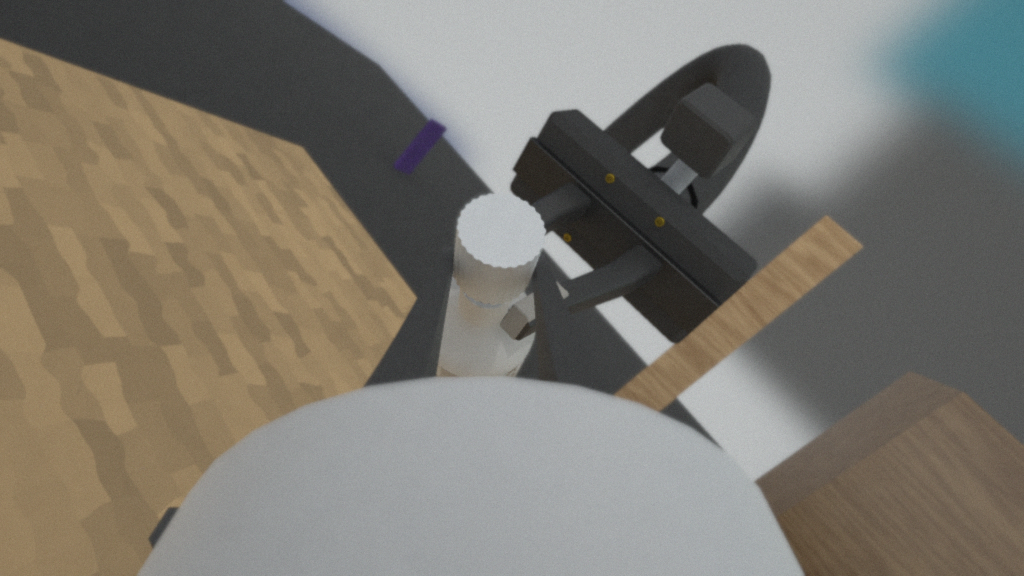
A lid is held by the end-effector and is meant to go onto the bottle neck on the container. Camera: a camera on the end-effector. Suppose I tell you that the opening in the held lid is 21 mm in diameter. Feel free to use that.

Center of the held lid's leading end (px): [491, 269]
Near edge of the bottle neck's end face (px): [482, 307]
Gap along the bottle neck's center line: 1.04 cm
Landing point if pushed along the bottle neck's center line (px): [488, 284]
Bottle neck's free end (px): [488, 283]
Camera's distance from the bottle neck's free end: 17.7 cm
